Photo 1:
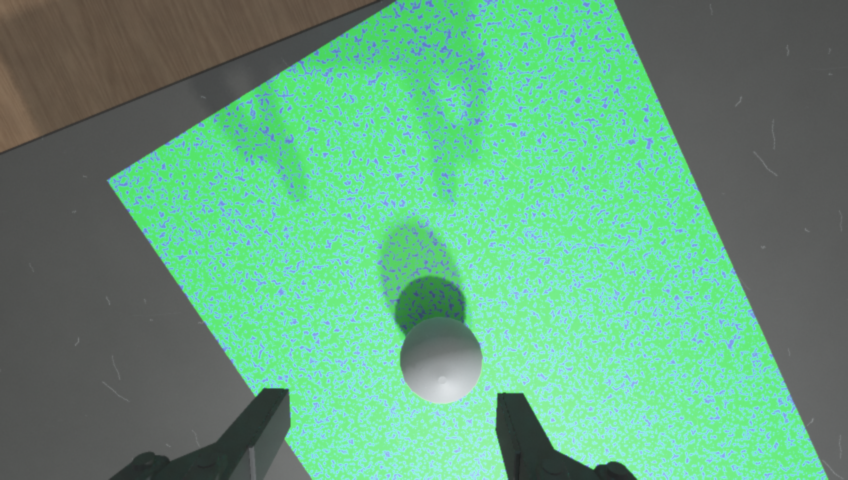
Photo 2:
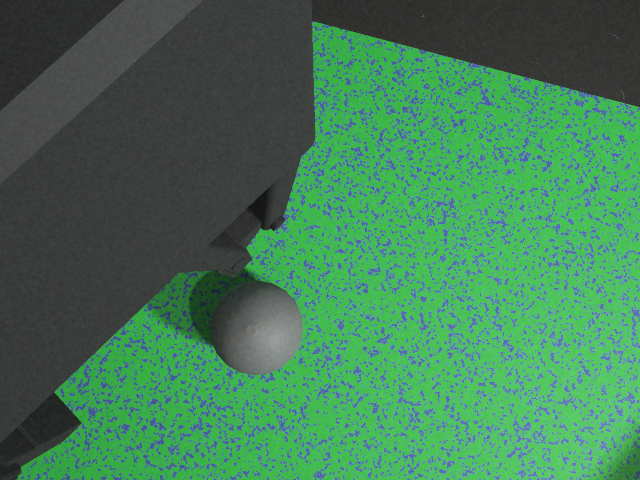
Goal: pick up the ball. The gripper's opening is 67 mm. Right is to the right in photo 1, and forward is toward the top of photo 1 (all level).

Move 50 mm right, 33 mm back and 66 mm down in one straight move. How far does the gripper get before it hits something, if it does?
About 79 mm

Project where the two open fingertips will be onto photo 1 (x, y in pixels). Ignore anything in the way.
(437, 391) and (572, 394)

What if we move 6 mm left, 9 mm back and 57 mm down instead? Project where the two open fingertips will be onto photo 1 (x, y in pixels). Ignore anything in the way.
(319, 354) and (463, 357)

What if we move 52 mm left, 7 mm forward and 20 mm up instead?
(80, 424) and (321, 428)

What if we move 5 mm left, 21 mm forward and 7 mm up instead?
(261, 356) and (483, 360)

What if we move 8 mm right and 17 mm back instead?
(318, 455) and (519, 459)

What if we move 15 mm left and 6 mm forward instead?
(244, 391) and (451, 395)

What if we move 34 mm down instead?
(317, 359) and (482, 362)

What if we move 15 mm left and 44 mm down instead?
(290, 348) and (445, 351)

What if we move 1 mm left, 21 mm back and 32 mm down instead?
(315, 409) and (478, 412)
